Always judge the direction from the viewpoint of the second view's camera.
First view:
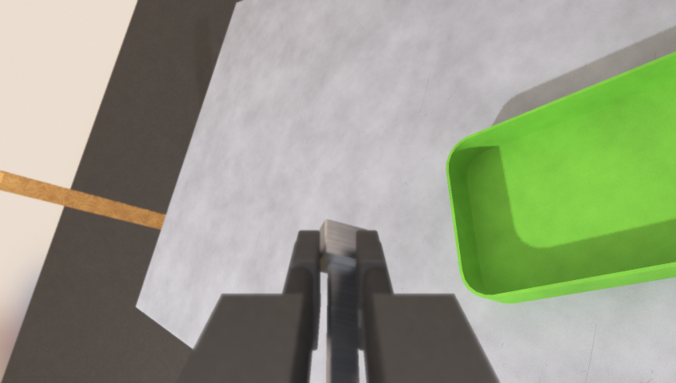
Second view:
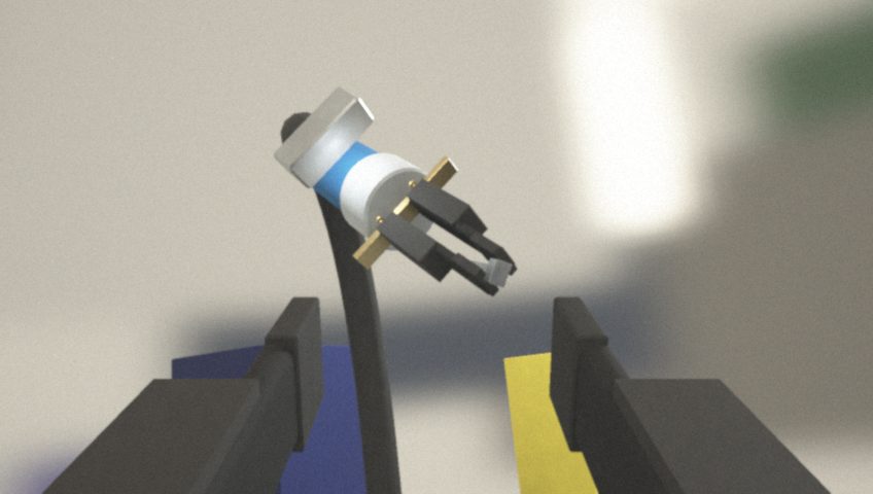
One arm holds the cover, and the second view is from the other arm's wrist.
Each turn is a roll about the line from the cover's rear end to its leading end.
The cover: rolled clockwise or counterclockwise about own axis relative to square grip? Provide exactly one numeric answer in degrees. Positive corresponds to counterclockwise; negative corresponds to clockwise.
22
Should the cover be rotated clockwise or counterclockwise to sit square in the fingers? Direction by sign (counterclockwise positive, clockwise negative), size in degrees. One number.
-22
